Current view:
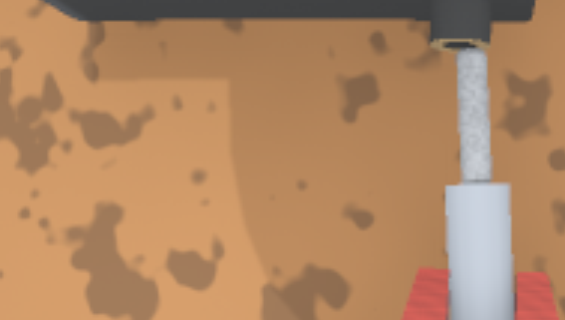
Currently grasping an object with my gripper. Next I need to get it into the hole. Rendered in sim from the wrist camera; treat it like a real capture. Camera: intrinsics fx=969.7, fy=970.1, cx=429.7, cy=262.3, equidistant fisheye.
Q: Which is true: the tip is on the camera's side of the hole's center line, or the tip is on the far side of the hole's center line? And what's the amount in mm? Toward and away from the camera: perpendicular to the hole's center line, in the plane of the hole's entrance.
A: far side, 1.3 mm
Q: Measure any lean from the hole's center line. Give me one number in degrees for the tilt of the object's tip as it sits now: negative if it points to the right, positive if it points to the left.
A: +5°
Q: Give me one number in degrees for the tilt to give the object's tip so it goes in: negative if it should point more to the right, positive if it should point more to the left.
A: -5°
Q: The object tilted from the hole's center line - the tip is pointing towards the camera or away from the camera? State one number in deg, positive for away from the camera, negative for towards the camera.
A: -2
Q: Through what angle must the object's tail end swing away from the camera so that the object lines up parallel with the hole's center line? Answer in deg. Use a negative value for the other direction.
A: -2
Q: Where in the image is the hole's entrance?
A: x=459, y=45
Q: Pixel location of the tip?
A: x=471, y=50
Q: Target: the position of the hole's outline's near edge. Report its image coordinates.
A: x=459, y=41
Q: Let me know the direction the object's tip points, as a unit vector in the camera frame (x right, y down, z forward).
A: [-0.04, -1.00, -0.03]
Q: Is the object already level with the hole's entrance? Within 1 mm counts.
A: yes
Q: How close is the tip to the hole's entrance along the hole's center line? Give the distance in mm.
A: 0.3 mm
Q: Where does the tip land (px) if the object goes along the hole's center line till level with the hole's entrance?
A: x=471, y=48
